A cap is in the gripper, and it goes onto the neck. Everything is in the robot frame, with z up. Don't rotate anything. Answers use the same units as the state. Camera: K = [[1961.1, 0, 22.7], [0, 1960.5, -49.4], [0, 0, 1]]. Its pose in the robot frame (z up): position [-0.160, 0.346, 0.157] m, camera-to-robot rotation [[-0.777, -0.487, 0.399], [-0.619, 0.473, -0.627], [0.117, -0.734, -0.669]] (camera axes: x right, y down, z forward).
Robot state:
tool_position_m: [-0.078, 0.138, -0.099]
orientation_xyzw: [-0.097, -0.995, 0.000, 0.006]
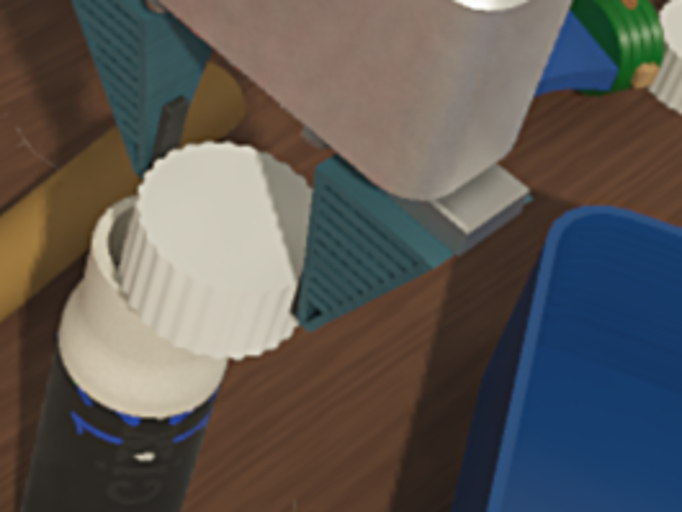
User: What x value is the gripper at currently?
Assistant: -0.078 m
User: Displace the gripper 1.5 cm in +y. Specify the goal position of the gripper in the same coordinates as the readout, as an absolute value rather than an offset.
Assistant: [-0.078, 0.153, -0.099]
